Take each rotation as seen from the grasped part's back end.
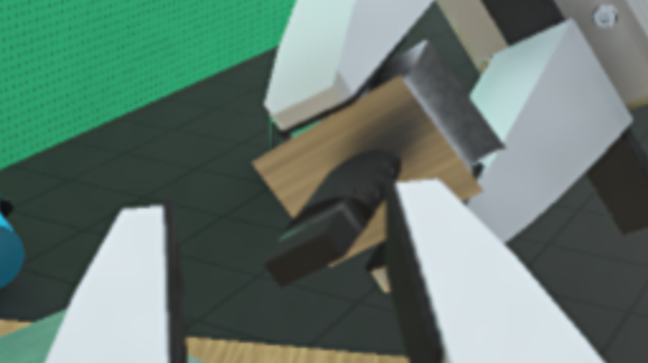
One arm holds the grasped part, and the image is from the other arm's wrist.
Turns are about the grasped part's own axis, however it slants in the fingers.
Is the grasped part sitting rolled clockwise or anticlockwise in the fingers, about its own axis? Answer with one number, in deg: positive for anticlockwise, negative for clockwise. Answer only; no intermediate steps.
-5
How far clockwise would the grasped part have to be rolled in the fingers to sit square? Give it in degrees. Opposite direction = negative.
-5
